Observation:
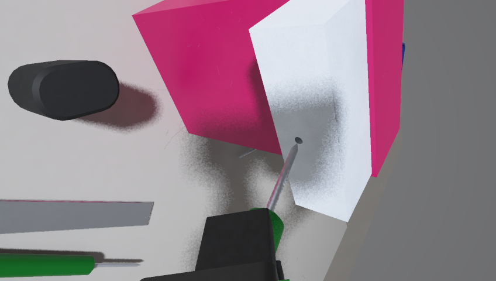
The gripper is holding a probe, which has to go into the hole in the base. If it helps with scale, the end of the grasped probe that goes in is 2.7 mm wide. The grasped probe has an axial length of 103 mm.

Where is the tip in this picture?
(296, 143)

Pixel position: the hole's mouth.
(298, 140)

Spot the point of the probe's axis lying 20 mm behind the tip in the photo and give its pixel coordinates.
(283, 176)

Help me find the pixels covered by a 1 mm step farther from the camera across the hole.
1.6

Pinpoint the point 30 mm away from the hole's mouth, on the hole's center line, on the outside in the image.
(258, 192)

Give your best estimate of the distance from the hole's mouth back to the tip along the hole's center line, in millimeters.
3.9

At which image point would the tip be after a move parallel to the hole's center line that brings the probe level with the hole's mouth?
(301, 137)

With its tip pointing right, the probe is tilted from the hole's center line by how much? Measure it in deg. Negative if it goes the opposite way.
-9

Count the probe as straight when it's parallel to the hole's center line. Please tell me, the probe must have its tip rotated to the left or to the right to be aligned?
To the right.

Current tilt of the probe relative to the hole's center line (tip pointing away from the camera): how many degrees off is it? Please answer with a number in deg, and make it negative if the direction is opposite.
+14

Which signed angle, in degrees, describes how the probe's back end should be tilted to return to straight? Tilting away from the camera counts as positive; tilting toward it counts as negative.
+14°

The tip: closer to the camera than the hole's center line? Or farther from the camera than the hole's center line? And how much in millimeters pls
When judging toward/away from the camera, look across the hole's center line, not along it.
2.4 mm closer

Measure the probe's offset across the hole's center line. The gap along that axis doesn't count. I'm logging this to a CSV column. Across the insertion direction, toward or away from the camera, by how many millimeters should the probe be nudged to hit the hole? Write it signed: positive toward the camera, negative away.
-2.4

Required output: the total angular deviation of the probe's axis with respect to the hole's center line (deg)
17
